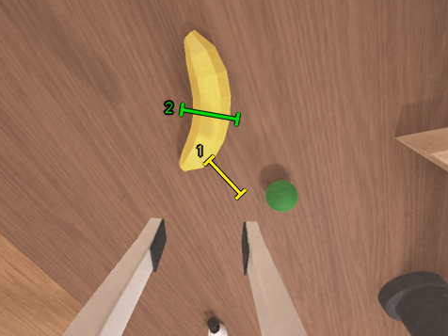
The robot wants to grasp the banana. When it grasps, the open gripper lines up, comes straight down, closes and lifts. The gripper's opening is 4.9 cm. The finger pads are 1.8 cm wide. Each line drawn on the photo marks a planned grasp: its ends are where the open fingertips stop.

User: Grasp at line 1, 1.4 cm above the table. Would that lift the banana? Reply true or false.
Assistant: false
